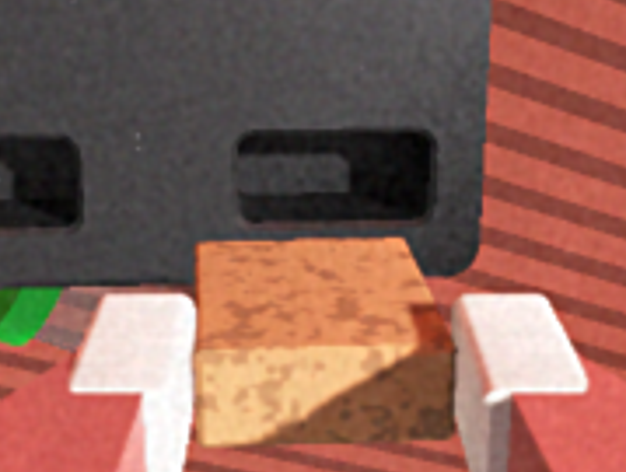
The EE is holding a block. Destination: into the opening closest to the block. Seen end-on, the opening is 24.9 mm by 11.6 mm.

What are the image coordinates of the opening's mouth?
x=334, y=179
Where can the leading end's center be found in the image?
x=299, y=279
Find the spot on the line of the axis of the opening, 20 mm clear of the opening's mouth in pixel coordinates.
x=351, y=221
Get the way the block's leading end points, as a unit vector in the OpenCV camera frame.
[-0.07, -0.38, 0.92]
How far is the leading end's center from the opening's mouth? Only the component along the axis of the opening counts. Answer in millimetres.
34.5 mm
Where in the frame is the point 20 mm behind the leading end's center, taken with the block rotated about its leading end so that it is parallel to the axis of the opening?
x=314, y=345
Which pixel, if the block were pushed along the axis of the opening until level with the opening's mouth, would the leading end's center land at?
x=280, y=196
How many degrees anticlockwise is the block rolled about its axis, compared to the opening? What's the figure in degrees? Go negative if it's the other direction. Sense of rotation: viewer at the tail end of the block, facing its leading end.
0
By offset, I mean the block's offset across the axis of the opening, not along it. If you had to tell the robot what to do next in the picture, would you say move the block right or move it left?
I'd say move it right.
